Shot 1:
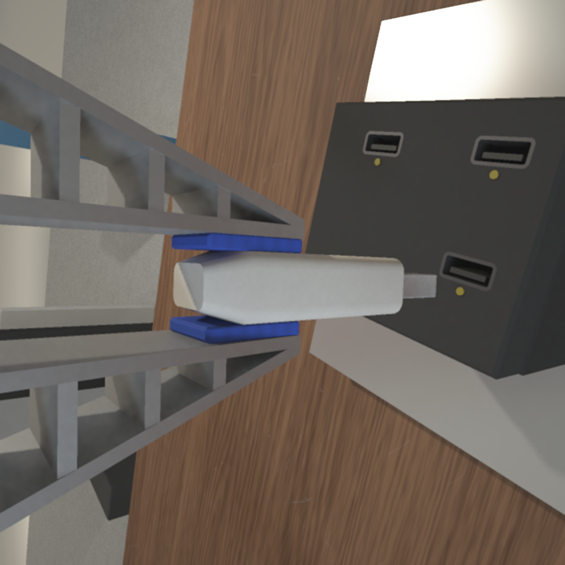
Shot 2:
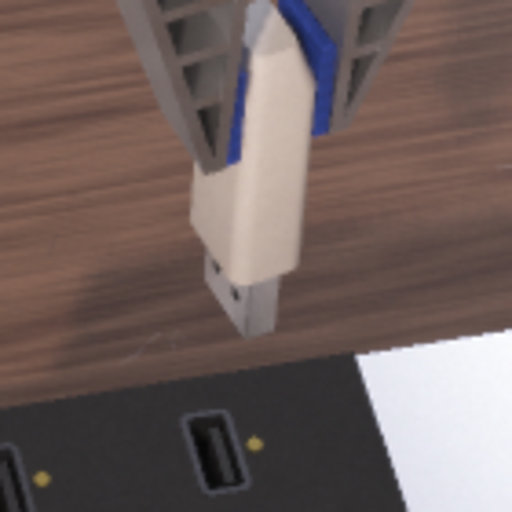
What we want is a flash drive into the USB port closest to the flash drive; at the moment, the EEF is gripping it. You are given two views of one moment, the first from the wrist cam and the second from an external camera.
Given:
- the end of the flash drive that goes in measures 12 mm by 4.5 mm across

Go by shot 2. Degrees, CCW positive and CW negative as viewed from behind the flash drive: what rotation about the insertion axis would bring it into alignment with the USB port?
-13°
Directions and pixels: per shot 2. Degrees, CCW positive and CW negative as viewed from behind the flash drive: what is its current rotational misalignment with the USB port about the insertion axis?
13°
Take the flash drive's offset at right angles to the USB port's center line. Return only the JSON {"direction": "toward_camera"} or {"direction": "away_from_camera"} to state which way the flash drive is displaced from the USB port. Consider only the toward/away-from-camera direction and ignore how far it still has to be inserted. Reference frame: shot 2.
{"direction": "away_from_camera"}
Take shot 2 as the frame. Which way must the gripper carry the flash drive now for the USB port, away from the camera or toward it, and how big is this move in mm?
Toward the camera, 3.6 mm.
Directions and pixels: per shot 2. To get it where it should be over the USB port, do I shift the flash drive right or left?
left
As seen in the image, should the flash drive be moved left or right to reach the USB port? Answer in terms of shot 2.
Left
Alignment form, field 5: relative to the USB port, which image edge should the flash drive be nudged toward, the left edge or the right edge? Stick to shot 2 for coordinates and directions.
Left edge
